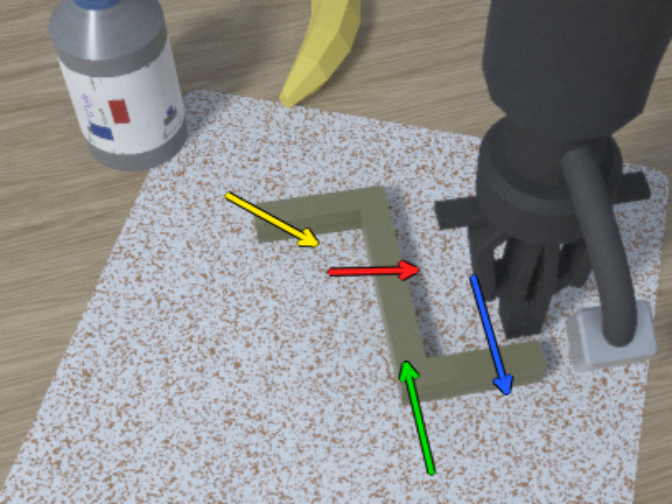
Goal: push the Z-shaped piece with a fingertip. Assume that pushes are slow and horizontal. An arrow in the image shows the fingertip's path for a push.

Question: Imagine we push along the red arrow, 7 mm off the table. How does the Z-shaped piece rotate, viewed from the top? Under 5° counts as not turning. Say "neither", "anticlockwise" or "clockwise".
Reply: clockwise
